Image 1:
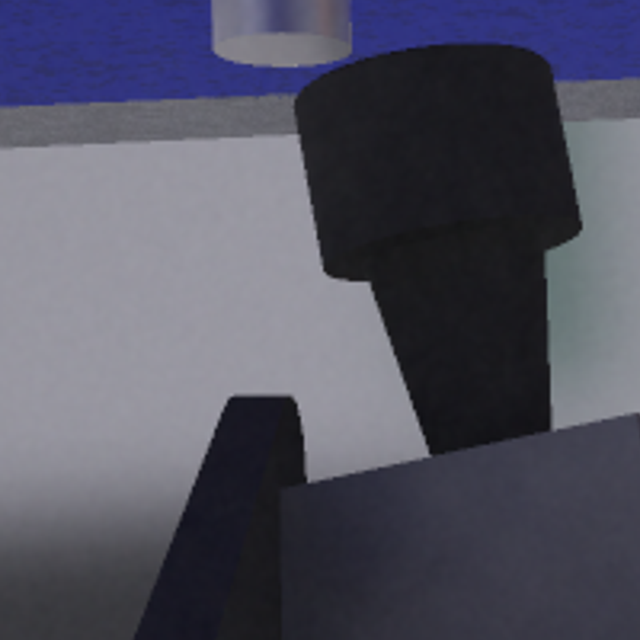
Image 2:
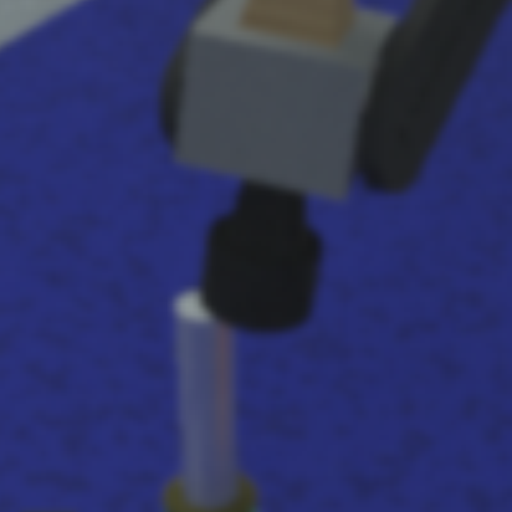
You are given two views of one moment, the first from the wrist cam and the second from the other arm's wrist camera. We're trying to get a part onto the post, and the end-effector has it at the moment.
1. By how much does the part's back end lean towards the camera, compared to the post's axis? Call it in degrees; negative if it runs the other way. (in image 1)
4.1
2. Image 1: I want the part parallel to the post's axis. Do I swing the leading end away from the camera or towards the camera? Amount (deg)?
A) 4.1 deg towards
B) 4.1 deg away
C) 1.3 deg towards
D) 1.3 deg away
A
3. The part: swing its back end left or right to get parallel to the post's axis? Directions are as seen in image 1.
Left
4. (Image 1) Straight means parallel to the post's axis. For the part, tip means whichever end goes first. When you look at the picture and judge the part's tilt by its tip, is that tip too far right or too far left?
The tip is too far left.
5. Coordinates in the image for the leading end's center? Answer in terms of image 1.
[423, 86]
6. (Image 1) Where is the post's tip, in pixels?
[283, 50]
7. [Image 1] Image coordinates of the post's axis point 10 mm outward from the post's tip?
[291, 181]
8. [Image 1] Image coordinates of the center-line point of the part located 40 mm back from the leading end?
[522, 603]
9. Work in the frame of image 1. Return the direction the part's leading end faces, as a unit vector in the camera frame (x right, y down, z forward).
[-0.20, -0.98, 0.08]
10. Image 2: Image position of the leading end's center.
[255, 304]
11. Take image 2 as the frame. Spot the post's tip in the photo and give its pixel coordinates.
[204, 305]
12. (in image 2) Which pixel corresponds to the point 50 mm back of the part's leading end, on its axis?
[296, 29]
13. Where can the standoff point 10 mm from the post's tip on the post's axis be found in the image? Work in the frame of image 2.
[203, 254]
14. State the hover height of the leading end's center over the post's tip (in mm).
3 mm
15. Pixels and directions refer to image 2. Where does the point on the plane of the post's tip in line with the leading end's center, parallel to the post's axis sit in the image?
[255, 319]
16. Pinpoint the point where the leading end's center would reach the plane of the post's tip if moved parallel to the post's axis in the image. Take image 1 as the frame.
[421, 46]
